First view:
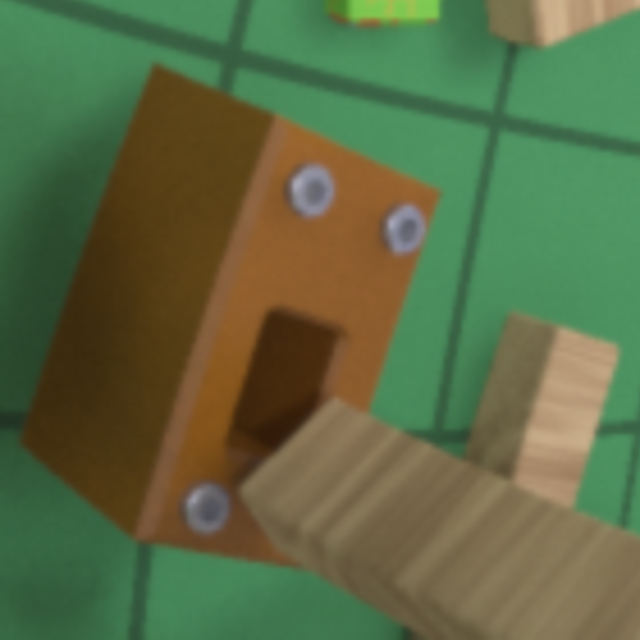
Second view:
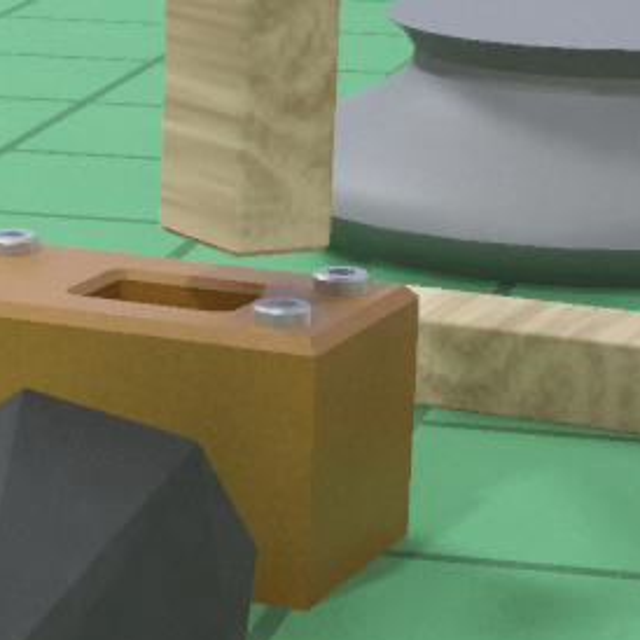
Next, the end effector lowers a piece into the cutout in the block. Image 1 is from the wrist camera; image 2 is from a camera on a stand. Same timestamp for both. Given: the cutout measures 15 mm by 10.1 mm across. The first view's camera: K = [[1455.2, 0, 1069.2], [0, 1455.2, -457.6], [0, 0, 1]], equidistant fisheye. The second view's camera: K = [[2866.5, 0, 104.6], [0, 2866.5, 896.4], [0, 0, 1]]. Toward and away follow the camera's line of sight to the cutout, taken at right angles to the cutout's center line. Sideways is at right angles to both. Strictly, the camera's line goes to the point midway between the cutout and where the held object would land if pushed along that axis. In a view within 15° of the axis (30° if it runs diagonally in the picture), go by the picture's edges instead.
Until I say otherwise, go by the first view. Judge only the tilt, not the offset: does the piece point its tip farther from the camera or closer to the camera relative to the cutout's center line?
closer
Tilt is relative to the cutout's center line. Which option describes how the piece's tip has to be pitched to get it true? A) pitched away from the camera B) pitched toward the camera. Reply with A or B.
A
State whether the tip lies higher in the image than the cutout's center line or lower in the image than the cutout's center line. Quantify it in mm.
6.5 mm lower
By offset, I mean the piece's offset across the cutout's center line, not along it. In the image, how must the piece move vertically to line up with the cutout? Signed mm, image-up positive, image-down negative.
+6.5 mm
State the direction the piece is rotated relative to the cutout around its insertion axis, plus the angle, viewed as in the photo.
clockwise, 36.9°
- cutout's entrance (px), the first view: (287, 391)
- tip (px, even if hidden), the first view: (303, 472)
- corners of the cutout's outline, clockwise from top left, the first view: (272, 310), (345, 334), (303, 468), (227, 450)
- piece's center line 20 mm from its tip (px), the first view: (455, 554)
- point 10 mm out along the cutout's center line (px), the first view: (353, 428)
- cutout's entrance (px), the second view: (170, 289)
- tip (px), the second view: (243, 241)
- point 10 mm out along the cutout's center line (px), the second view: (172, 176)
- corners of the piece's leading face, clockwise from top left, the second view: (166, 231), (247, 225), (322, 251), (238, 257)
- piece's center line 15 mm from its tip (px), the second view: (249, 65)
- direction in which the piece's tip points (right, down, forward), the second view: [-0.02, 0.92, 0.39]
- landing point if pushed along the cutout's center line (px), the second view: (241, 296)
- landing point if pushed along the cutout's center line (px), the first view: (272, 454)
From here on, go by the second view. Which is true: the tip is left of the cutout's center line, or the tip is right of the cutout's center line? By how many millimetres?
6.4 mm right
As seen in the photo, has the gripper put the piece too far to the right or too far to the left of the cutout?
It has put it too far to the right.
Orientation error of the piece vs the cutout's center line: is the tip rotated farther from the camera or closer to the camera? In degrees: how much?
2.0° closer
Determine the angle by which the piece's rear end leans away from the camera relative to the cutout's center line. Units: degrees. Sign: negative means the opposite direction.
2.0
